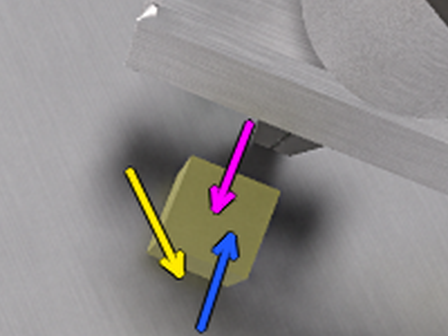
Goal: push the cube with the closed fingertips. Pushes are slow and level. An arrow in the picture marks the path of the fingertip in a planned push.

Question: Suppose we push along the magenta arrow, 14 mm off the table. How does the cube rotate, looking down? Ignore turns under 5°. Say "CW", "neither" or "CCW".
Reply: neither

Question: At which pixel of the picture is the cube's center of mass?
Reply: (210, 223)

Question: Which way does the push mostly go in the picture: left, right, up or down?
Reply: down
